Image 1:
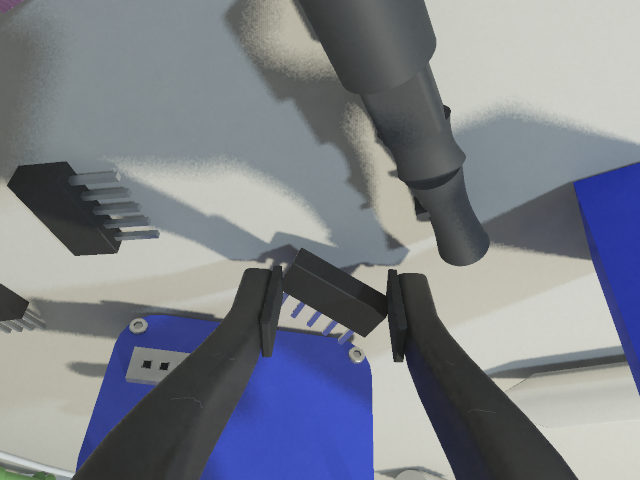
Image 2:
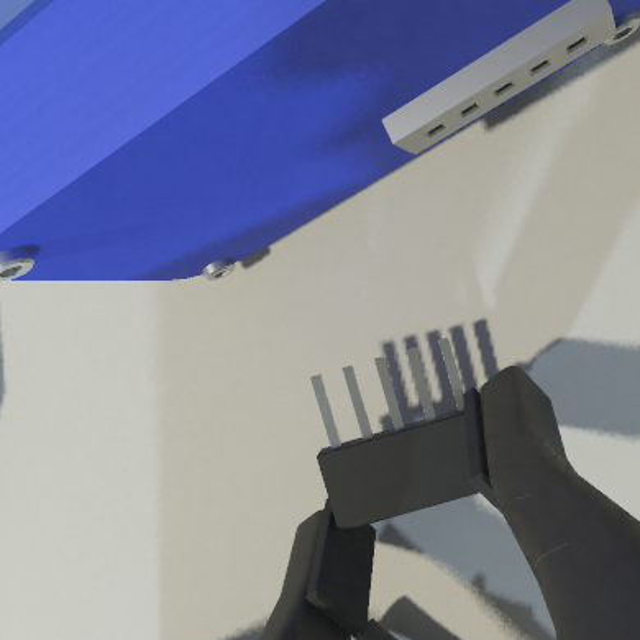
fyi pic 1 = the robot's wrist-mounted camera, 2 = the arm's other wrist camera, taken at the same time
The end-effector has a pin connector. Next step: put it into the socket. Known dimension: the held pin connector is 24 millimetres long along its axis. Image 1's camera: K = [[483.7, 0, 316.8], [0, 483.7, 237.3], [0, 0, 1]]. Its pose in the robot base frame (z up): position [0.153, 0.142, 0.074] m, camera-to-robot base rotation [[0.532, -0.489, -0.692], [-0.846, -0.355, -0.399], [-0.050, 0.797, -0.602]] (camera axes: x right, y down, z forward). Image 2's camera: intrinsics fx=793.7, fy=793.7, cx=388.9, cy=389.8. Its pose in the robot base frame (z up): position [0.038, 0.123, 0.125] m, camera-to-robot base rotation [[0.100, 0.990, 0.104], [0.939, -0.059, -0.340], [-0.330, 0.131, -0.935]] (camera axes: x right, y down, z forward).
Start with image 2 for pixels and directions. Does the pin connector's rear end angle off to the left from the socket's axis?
Yes
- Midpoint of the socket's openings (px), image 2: (504, 89)
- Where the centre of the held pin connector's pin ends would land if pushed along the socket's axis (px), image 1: (296, 355)

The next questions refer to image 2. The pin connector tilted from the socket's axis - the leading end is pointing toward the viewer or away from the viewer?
Toward

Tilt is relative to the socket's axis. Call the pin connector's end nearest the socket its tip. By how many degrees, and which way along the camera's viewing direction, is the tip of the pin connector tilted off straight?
5° toward the camera
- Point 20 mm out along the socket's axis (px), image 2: (571, 229)

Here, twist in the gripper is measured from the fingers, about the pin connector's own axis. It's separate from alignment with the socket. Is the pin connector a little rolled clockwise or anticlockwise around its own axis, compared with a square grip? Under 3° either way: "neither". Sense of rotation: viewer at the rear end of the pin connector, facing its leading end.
Clockwise
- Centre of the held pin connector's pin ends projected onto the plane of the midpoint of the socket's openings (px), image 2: (315, 222)
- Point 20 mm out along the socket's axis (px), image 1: (179, 340)
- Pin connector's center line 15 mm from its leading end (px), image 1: (329, 298)
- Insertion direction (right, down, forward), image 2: [-0.43, -0.90, 0.02]

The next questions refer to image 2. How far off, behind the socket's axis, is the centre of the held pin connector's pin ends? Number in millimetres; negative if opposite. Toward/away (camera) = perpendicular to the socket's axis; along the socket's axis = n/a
16.0

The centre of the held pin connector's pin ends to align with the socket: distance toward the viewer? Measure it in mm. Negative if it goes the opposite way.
16.0
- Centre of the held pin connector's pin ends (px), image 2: (379, 357)

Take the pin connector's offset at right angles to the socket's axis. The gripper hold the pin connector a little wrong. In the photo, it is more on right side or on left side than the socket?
Left side

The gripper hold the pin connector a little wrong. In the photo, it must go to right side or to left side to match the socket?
Right side
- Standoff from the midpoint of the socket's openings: 22.9 mm
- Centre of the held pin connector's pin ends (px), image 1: (309, 324)
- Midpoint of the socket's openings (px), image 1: (181, 368)

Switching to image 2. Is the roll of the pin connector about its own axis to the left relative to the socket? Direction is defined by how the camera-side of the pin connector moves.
No
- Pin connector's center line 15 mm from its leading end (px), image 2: (406, 450)

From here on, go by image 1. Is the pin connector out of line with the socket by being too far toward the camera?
No

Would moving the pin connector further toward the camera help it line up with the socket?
Yes
